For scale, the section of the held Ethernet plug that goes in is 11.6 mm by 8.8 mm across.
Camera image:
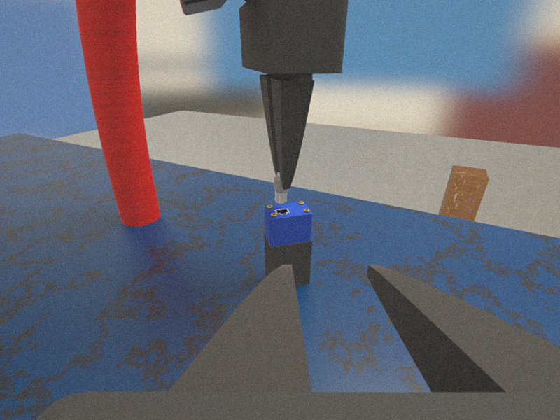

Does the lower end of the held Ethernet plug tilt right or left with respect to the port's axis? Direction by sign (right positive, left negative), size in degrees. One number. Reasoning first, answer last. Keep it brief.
Lower end at (280,200)
10 mm back along its center line: (281,193)
If it were straight, that would be at (280,192)
The difference has a component of 0.5 px right
At about 0.93 px/mm, that's 0.5 / 0.93 = 0.5 mm
Its upper end leans asin(0.5 / 10) = 3° that way, so its lower end points left
=> -3
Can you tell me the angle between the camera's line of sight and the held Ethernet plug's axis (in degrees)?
54°
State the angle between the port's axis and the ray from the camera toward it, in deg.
61°
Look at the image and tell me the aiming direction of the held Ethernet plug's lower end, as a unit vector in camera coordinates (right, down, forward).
[-0.05, 0.79, 0.61]
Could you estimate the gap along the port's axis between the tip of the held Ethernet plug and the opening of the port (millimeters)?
9.2 mm
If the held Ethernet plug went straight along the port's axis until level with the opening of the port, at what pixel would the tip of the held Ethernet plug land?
(280,208)
